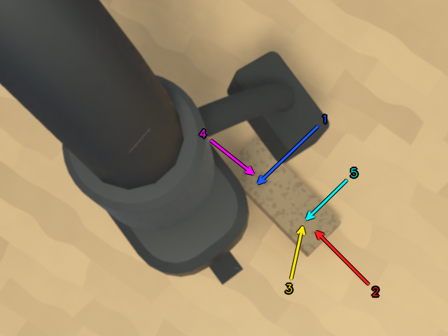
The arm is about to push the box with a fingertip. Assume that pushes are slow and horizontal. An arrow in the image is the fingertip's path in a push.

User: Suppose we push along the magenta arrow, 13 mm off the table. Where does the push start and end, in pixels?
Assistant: From (211, 140) to (252, 173)

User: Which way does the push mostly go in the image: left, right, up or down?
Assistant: right

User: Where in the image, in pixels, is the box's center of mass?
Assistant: (281, 197)

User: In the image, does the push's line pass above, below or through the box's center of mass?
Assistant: Through it

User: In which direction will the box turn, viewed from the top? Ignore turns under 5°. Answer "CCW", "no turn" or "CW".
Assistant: no turn
